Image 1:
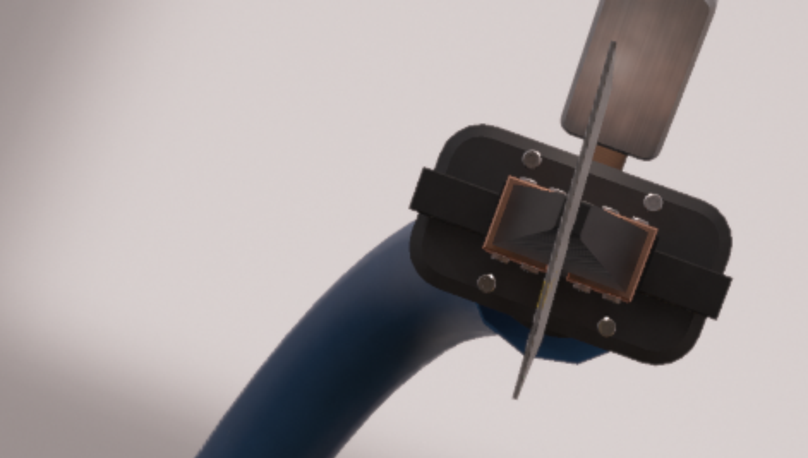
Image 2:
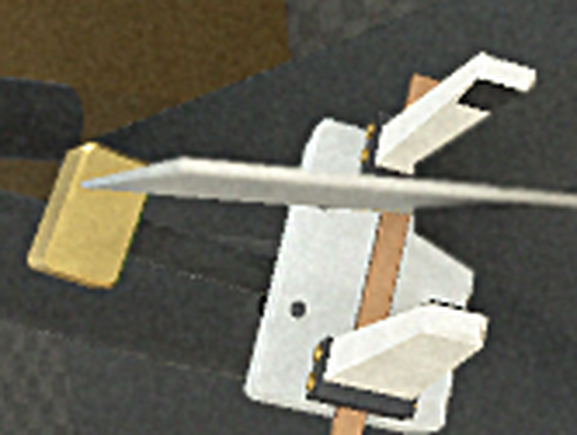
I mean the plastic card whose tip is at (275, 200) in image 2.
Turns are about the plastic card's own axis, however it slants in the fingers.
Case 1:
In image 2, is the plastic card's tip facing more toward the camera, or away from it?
Away
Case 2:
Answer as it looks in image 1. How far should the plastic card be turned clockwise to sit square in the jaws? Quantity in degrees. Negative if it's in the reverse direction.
5
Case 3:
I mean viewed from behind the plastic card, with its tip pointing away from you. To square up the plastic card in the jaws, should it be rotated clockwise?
No
